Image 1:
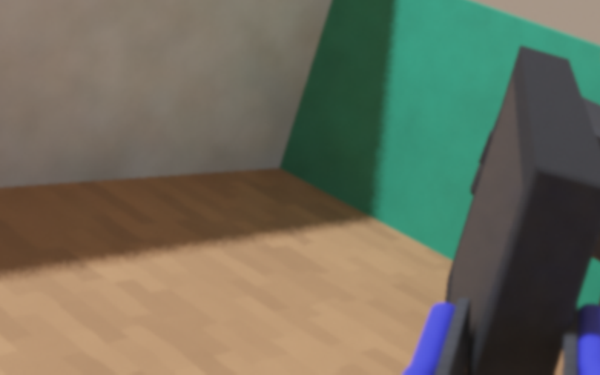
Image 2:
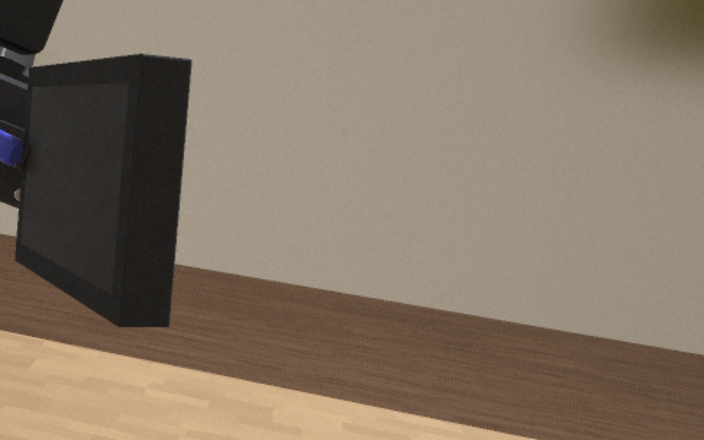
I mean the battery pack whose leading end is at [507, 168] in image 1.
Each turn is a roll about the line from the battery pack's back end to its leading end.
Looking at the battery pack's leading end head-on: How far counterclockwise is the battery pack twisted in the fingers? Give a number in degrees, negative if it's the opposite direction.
17
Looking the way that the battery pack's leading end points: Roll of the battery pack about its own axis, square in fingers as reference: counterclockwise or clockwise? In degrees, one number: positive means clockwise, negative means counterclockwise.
17
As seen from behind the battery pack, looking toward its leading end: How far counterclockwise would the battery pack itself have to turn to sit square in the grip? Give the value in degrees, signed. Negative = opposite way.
17
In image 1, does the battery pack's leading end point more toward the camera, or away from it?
away
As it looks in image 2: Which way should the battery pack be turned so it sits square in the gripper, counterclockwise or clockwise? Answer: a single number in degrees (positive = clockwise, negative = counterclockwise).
17
